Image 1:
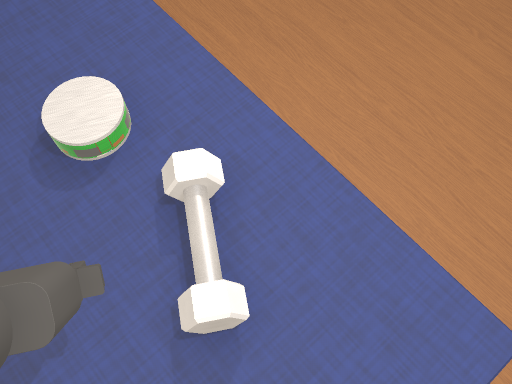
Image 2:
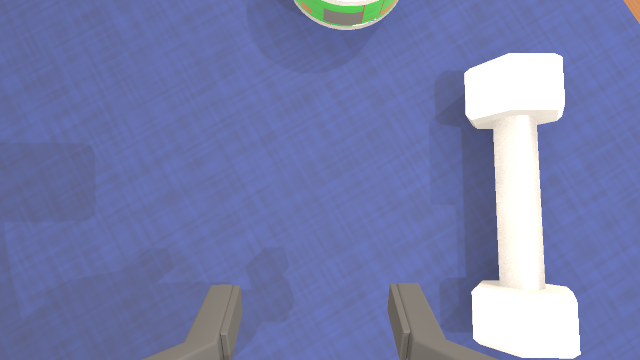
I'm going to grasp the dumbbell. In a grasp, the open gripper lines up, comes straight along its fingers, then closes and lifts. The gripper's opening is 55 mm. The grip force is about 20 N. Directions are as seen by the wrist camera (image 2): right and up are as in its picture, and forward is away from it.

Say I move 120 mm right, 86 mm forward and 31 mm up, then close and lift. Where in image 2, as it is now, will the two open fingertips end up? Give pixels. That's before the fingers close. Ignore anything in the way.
(472, 202) and (564, 202)

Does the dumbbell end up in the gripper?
Yes

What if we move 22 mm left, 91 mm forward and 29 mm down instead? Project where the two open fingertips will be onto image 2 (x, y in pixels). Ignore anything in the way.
(236, 300) and (326, 299)
